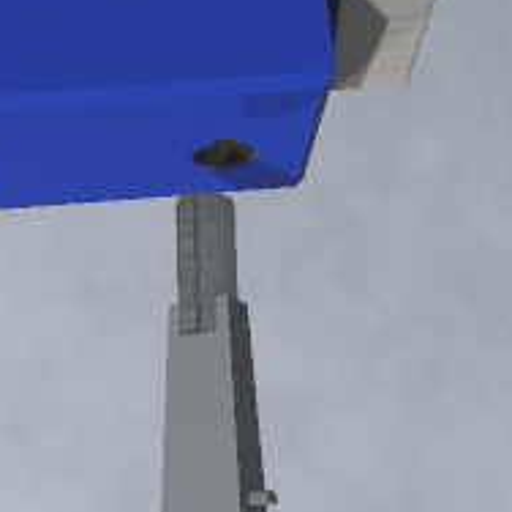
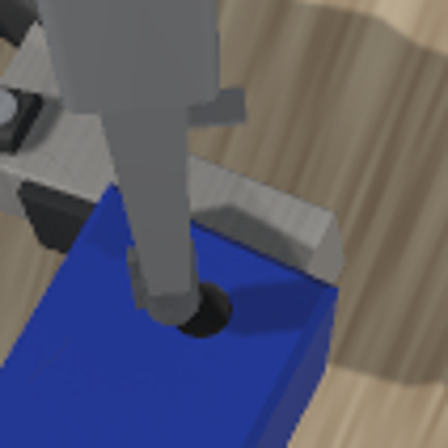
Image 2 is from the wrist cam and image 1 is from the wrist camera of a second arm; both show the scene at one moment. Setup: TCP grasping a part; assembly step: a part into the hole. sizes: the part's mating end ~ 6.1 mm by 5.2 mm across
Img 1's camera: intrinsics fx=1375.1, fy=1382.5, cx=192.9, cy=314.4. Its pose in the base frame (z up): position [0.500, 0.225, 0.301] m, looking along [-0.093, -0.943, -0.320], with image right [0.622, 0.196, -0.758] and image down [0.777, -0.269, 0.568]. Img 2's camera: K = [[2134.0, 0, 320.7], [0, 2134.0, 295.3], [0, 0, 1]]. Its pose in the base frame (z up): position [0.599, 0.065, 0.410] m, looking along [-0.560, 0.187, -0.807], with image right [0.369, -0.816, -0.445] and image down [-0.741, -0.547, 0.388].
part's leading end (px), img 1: (205, 202)
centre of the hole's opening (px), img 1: (224, 155)
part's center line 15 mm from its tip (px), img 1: (210, 367)
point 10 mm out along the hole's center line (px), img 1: (235, 260)
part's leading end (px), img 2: (172, 300)
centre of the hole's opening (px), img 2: (200, 309)
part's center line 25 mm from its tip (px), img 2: (158, 195)
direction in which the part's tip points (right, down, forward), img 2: [-0.02, 0.35, 0.94]
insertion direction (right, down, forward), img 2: [-0.06, 0.40, 0.92]
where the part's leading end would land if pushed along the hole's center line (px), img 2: (172, 320)
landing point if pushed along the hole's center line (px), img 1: (200, 150)

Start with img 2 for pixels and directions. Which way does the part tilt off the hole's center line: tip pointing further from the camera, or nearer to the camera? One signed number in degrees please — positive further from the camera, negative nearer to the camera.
3.2

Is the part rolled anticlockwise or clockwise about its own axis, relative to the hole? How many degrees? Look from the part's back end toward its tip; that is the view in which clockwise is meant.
31.8° anticlockwise

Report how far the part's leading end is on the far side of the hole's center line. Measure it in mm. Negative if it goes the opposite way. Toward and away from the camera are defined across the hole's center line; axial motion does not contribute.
-1.2

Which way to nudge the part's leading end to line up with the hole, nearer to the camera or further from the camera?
further

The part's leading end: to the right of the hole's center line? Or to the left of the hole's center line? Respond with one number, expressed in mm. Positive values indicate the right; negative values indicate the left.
-2.7

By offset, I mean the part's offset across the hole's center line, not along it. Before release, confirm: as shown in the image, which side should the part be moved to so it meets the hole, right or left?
Right

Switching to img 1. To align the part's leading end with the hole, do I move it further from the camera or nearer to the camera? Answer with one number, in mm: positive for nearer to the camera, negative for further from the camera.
-2.0

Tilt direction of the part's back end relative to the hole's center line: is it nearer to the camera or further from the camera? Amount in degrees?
0.9° nearer
